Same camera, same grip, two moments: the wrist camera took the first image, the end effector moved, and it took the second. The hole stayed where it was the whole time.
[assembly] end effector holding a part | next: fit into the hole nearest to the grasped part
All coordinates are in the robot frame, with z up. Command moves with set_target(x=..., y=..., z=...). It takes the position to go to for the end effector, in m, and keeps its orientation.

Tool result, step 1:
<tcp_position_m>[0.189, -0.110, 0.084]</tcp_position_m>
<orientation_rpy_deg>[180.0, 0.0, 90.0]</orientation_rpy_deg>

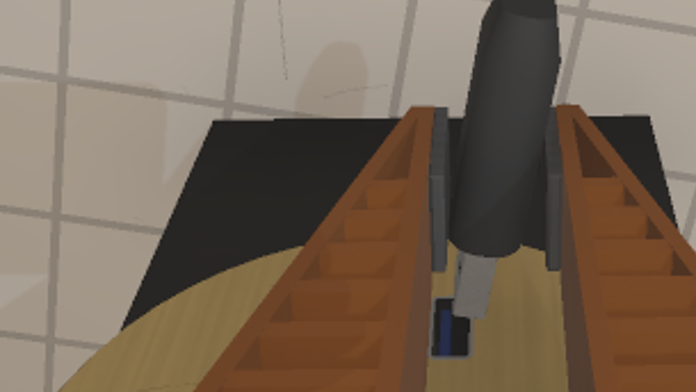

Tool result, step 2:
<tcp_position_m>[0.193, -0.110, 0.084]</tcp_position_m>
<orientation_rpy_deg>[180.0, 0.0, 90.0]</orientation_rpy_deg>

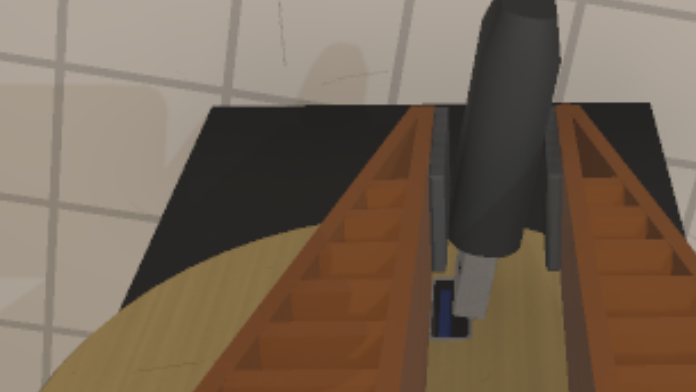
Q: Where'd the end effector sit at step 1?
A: [0.189, -0.110, 0.084]
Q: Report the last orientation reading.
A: [180.0, 0.0, 90.0]
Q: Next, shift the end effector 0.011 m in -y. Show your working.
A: Now at [0.193, -0.110, 0.084]
Move by [0.000, -0.011, 0.000]
x: 0.193 + 0.000 = 0.193
y: -0.110 - 0.011 = -0.121
z: 0.084 + 0.000 = 0.084
Answer: set_target(x=0.193, y=-0.121, z=0.084)
